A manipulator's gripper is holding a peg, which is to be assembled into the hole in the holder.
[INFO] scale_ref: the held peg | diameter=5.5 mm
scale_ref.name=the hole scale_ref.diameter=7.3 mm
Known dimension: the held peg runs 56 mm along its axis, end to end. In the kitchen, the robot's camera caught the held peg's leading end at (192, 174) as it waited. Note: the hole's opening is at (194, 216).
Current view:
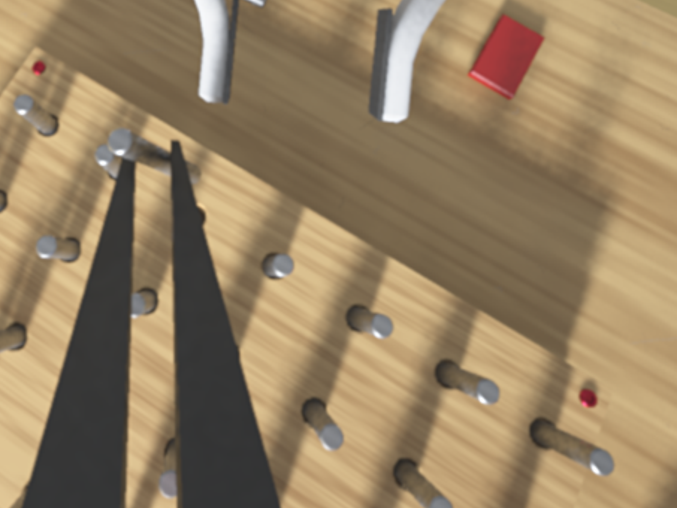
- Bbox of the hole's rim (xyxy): [182, 204, 206, 228]
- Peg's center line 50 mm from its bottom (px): (129, 145)
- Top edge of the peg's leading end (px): (192, 166)
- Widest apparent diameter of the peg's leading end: 17 px
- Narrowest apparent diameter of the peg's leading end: 15 px
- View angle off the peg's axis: 17°
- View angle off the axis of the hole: 5°
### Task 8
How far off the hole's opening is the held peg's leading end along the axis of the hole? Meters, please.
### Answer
Can't tell exactly from nearly end-on: probably 0.015 to 0.038 m. A side view would help.
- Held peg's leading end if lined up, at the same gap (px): (192, 210)
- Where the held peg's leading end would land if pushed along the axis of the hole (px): (194, 183)
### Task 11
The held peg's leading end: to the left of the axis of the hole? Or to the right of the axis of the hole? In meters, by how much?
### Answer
0.000 m
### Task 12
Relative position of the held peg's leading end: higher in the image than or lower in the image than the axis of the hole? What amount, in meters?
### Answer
Higher, 0.010 m
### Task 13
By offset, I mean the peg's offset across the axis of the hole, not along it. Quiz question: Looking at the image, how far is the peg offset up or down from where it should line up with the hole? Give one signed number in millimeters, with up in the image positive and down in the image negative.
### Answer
+10 mm
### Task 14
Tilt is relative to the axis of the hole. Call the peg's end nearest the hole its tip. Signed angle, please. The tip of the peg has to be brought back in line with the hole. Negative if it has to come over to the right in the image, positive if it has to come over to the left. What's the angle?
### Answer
14°
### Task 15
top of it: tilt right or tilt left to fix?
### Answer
right
